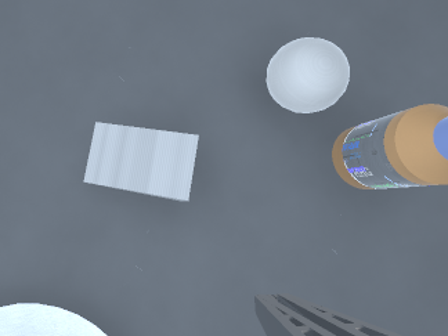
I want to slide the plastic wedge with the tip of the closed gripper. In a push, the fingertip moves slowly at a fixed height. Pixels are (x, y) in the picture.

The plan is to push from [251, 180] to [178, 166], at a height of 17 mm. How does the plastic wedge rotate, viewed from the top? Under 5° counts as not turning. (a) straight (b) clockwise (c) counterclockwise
a
